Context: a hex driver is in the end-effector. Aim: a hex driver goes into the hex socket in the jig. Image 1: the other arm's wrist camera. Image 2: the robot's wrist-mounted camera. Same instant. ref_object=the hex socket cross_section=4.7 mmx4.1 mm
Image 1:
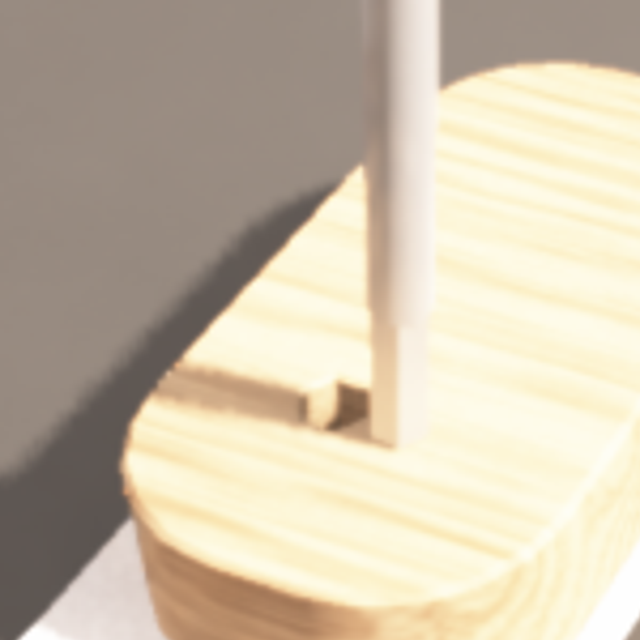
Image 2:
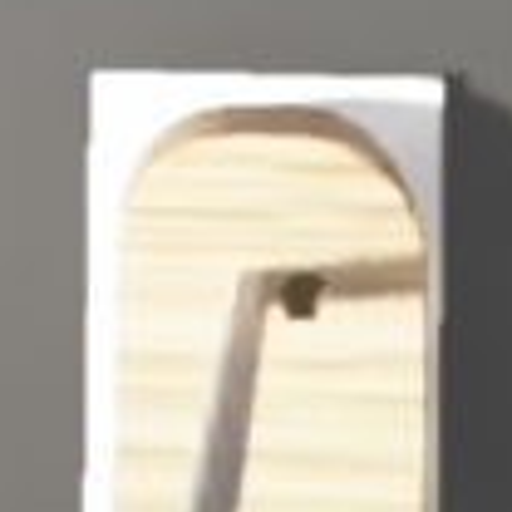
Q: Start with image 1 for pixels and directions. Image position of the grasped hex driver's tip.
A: (399, 427)
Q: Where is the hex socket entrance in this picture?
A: (334, 401)
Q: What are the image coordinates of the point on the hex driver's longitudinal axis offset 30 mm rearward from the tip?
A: (399, 16)
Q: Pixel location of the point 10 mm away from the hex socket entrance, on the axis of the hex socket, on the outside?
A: (316, 273)
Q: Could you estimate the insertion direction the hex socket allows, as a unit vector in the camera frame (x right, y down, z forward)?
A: [-0.01, 0.78, 0.63]
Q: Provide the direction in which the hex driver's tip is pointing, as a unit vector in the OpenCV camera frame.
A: [-0.10, 0.75, 0.66]
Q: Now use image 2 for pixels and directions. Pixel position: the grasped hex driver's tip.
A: (249, 289)
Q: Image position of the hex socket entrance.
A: (304, 297)
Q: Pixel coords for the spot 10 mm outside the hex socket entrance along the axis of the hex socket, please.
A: (312, 340)
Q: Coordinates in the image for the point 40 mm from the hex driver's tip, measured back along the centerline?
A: (214, 492)
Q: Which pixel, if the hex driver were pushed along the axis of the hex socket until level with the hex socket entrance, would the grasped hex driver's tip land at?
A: (249, 288)
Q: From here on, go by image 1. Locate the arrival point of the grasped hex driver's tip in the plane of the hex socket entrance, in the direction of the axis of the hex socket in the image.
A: (400, 431)
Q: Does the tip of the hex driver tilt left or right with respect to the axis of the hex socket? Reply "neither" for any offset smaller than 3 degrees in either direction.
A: Left
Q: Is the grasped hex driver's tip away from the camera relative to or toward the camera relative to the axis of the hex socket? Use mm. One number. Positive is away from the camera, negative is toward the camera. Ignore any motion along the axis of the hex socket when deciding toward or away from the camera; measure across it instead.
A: -3.3
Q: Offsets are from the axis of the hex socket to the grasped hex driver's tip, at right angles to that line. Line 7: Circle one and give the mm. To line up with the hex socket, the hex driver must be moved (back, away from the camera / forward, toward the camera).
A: Back, away from the camera, 3.3 mm
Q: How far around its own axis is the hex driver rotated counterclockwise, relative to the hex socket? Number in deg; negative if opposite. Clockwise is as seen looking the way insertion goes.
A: -1
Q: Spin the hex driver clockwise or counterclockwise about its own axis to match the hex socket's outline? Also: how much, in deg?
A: Counterclockwise, 1 degree
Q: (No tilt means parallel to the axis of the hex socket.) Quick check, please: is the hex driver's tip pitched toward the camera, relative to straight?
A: No
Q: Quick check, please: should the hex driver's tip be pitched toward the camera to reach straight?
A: Yes
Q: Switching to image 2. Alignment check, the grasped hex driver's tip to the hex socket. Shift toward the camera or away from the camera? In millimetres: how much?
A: Away, 1.3 mm
